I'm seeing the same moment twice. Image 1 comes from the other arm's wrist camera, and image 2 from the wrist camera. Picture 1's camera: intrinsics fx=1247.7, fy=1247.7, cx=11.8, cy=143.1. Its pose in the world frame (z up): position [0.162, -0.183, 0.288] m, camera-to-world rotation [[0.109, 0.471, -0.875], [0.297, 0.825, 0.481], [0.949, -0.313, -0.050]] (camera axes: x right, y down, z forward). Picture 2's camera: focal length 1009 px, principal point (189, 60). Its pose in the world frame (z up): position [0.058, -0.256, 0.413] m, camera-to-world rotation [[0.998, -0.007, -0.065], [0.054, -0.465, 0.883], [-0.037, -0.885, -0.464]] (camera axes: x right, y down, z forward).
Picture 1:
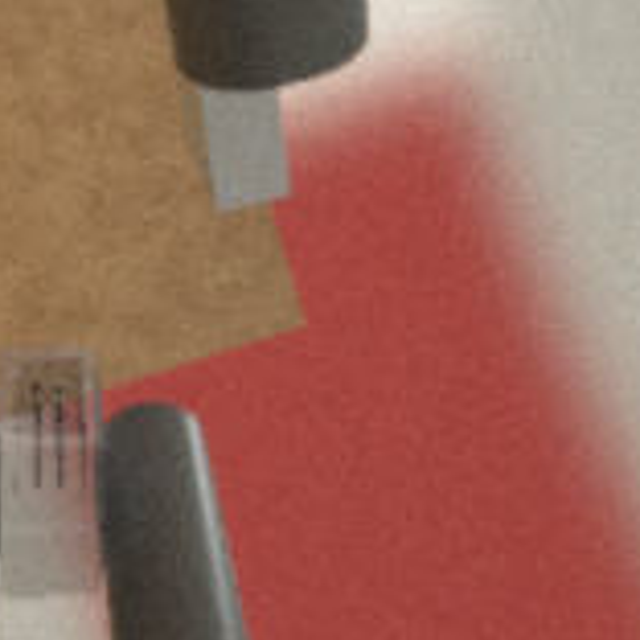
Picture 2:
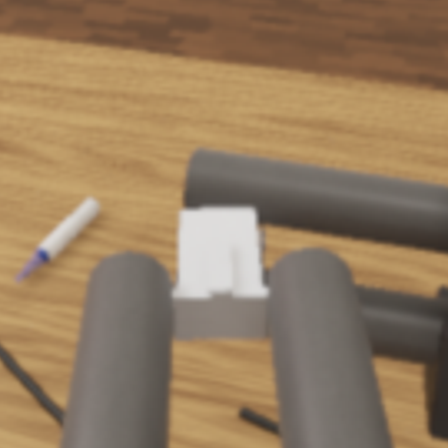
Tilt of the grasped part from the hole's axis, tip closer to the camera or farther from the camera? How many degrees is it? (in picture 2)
closer, 11 deg
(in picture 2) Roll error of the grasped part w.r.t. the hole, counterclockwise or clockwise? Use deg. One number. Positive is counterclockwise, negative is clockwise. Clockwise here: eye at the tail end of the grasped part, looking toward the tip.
6
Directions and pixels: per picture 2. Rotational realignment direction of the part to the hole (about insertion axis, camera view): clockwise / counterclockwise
clockwise
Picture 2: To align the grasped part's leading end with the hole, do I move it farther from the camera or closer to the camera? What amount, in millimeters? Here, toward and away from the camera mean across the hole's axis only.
farther, 20.0 mm
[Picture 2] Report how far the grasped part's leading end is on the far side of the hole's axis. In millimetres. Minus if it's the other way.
-20.0
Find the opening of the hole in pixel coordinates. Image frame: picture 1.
(48, 395)
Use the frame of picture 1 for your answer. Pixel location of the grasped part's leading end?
(236, 171)
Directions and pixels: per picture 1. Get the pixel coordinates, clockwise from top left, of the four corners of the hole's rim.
(13, 358), (79, 357), (86, 434), (13, 435)
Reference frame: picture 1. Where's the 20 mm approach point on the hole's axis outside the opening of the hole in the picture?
(46, 248)
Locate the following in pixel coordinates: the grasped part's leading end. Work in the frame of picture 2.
(217, 226)
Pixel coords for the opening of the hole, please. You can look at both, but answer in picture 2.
(220, 269)
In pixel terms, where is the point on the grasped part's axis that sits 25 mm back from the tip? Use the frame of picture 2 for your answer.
(220, 313)
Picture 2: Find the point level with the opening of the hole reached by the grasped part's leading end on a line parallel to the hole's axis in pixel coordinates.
(222, 177)
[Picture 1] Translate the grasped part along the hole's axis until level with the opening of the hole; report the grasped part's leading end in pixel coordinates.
(220, 383)
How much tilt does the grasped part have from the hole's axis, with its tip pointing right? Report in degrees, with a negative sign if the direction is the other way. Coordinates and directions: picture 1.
10
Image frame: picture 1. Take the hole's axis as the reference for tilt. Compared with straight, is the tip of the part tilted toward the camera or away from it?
The tip is tilted 5° away from the camera.
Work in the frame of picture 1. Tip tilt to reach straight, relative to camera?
5° toward the camera.
